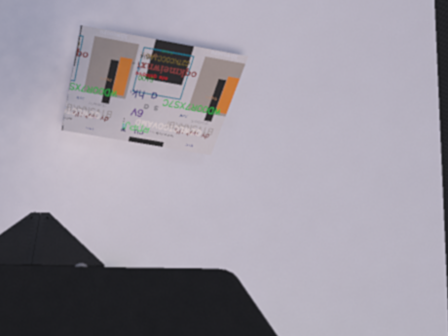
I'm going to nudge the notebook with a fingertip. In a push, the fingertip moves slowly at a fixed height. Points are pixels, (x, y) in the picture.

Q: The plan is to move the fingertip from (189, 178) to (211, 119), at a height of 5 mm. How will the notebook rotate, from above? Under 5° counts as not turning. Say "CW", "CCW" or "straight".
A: CCW
